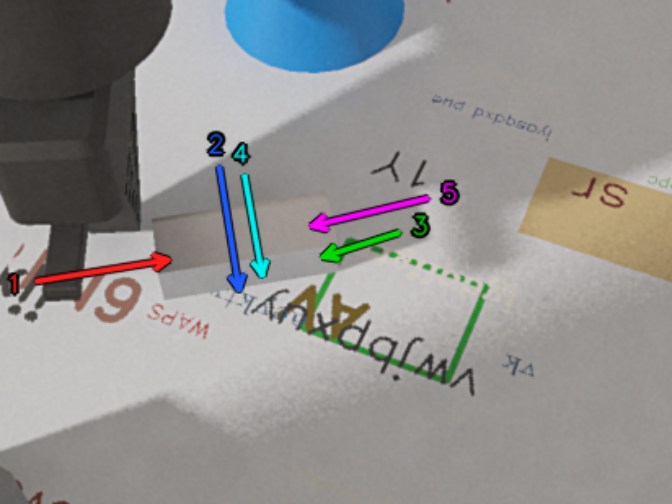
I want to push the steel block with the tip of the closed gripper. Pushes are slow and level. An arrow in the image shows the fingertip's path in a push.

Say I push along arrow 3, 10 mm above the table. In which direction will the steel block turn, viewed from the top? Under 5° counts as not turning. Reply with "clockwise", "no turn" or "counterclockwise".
clockwise
